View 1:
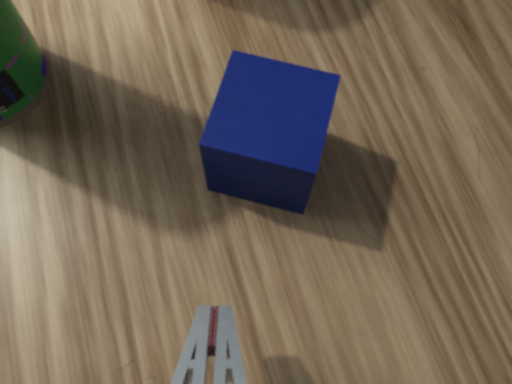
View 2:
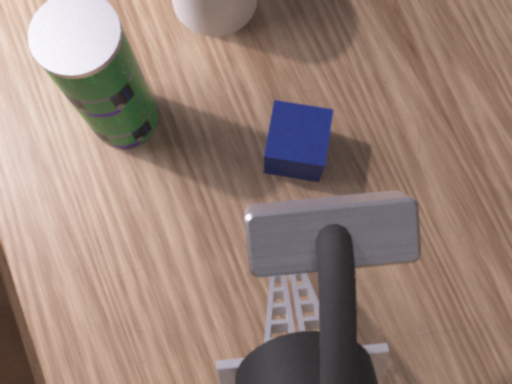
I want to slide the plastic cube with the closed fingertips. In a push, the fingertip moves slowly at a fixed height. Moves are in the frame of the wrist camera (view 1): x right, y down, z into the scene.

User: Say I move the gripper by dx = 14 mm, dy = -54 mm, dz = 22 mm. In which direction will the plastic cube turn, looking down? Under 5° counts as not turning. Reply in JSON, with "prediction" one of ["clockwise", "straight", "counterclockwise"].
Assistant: {"prediction": "straight"}
